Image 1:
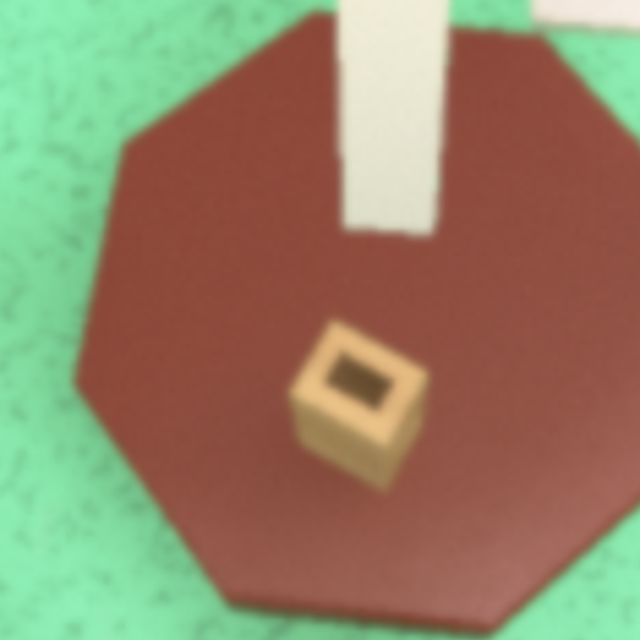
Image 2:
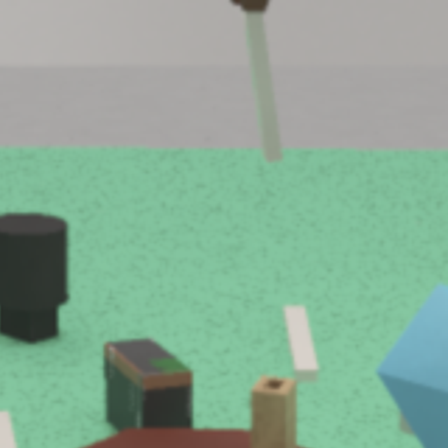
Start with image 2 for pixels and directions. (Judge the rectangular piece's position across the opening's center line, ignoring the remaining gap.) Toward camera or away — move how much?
3.2 mm toward the camera.

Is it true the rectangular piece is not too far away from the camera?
No

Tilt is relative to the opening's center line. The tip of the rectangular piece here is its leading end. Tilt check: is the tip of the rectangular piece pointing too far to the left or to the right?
right

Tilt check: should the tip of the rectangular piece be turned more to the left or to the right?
left

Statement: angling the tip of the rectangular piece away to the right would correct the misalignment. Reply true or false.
false

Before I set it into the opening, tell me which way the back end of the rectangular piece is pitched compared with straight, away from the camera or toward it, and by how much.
Toward the camera by 2°

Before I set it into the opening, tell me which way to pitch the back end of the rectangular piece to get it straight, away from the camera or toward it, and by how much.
Away from the camera by 2°
